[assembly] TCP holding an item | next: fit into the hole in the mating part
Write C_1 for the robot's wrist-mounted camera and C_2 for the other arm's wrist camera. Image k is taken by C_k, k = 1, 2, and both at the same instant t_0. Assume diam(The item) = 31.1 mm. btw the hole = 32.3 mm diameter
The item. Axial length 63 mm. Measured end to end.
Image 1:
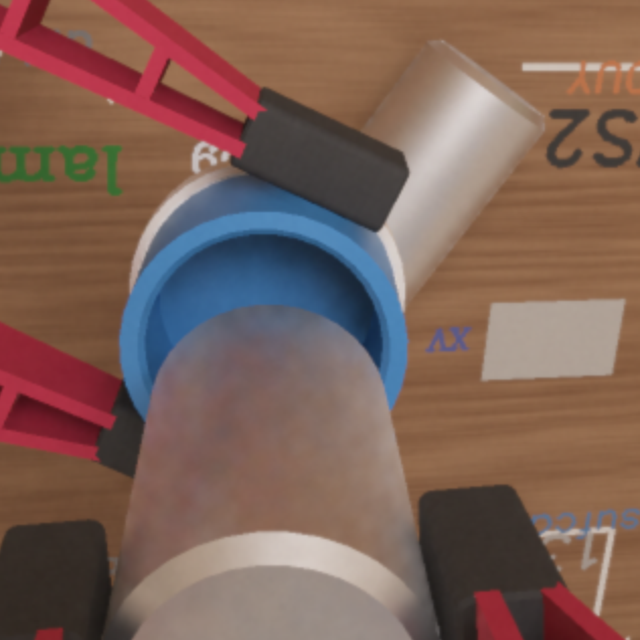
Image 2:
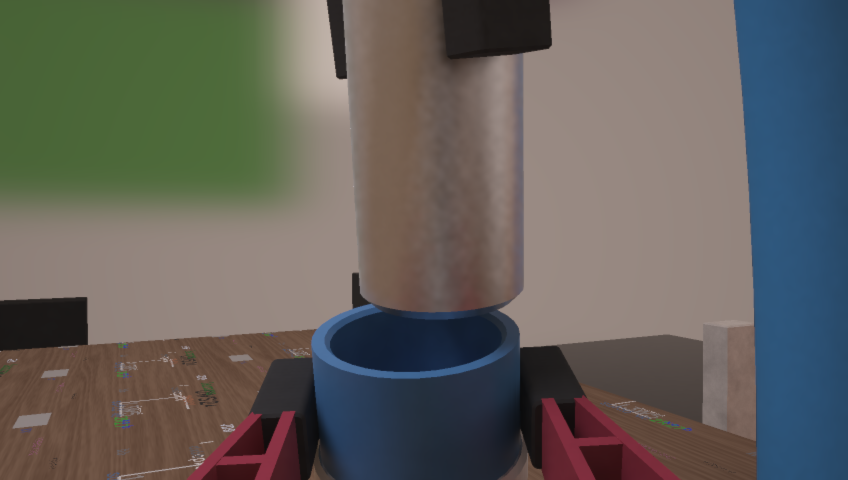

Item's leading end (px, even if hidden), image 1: [268, 410]
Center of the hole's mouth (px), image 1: [263, 350]
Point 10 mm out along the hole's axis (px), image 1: [261, 377]
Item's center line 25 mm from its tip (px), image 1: [269, 498]
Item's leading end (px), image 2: [442, 295]
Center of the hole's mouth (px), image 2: [415, 332]
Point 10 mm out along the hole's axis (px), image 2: [413, 281]
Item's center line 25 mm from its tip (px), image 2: [437, 164]
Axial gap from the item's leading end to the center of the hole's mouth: 6 mm
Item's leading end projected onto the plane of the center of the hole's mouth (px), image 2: [442, 324]
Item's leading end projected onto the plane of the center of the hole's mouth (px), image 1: [269, 393]
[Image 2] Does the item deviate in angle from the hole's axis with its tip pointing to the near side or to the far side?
Near side
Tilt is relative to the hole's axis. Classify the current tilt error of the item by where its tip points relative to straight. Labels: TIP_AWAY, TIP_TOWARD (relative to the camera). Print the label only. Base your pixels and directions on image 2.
TIP_TOWARD
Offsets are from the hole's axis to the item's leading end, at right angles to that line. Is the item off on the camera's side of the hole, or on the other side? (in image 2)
the other side
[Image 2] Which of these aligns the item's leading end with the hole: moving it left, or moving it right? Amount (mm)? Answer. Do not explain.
5 mm left
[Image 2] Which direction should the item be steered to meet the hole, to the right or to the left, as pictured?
It should be steered to the left.
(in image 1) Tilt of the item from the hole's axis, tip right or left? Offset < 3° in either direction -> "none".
none
